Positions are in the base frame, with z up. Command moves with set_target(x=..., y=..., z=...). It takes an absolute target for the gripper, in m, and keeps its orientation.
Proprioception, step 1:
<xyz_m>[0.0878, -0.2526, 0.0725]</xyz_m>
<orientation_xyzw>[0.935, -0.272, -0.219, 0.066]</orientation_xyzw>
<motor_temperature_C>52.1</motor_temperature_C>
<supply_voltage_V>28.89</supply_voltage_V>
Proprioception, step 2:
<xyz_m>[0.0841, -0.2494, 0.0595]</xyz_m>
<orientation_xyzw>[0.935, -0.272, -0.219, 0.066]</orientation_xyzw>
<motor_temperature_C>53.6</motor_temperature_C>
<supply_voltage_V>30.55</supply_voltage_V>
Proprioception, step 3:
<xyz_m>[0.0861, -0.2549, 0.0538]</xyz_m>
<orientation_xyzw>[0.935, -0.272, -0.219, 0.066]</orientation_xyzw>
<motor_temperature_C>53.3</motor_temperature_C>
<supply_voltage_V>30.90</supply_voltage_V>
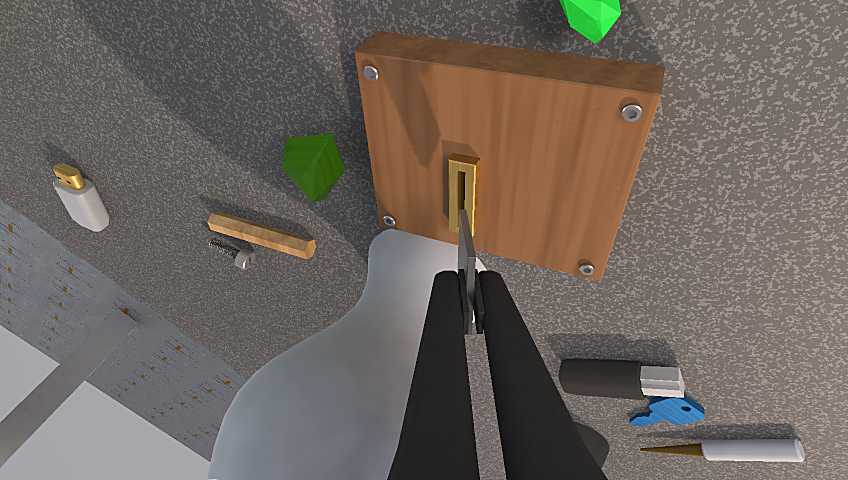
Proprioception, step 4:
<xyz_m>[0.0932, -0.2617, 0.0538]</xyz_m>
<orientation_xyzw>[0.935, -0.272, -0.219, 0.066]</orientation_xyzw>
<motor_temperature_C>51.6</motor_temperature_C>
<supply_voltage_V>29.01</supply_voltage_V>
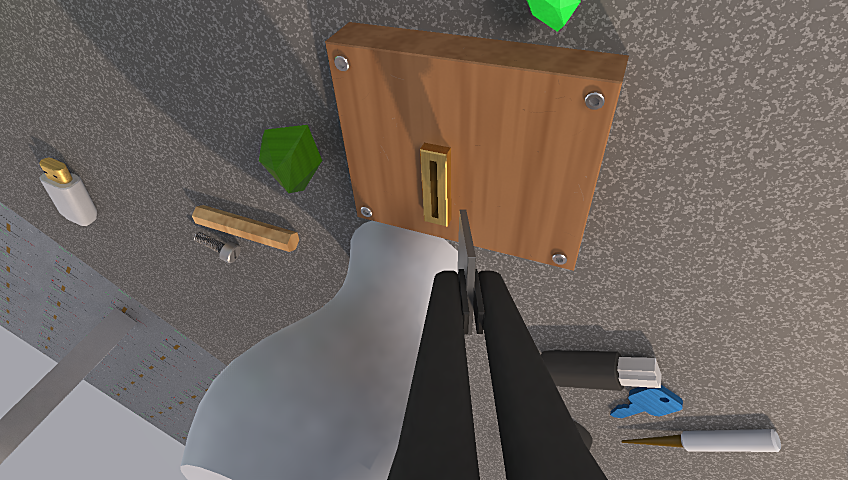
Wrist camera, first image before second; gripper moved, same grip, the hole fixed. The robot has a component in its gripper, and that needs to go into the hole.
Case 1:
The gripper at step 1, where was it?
[0.0878, -0.2526, 0.0725]
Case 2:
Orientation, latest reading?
[0.935, -0.272, -0.219, 0.066]
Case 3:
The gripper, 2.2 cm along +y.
set_target(x=0.0932, y=-0.2397, z=0.0538)
